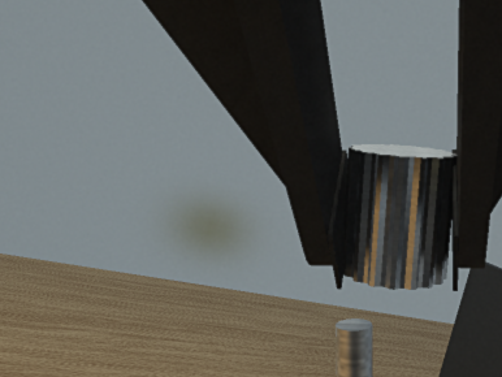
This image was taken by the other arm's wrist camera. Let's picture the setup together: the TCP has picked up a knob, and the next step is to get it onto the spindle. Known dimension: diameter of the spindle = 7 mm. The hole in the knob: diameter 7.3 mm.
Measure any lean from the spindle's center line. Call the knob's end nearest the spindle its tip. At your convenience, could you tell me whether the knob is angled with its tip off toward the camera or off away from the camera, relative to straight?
Away
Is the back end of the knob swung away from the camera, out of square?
No
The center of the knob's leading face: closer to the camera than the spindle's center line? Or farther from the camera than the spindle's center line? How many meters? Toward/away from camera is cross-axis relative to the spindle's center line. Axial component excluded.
Closer, 0.0041 m
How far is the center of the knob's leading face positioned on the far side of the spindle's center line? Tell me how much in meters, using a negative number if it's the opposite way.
-0.0041
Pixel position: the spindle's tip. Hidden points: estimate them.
(353, 324)
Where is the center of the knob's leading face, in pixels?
(393, 272)
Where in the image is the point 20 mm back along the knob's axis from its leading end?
(401, 164)
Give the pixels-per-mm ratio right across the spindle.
5.2
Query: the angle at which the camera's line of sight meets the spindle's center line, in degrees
71°
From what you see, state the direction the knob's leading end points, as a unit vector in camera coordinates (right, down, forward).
[-0.07, 0.99, 0.13]
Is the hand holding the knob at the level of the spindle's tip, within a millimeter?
No
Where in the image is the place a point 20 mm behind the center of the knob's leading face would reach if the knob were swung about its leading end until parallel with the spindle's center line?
(392, 163)
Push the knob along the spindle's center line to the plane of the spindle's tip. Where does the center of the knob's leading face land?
(394, 331)
